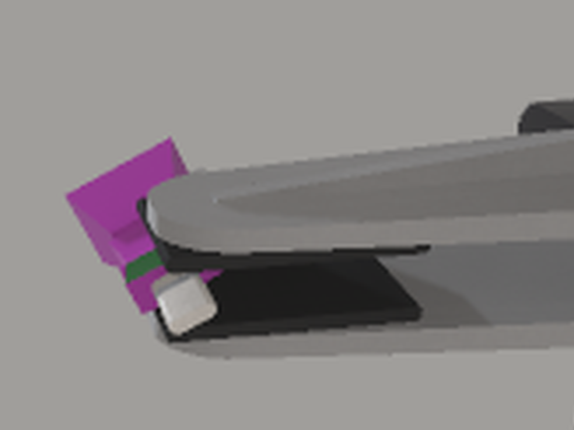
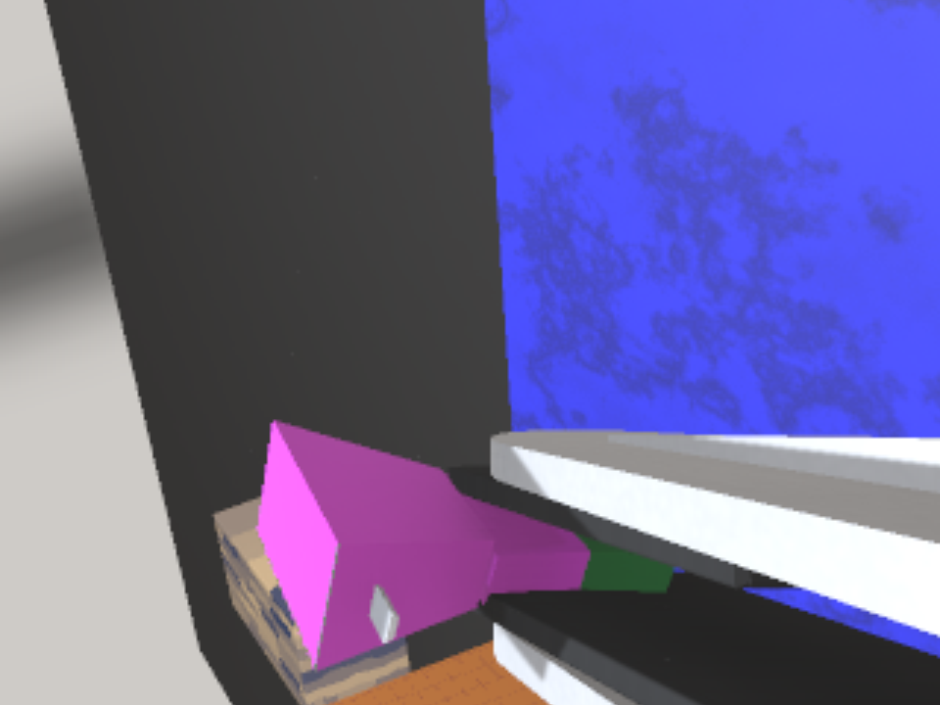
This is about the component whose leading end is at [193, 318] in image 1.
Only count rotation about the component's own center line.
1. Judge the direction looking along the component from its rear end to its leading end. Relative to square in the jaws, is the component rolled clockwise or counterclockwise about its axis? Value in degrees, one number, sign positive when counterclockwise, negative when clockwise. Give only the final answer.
-26
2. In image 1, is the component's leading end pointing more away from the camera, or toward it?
toward
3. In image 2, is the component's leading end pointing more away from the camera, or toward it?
away
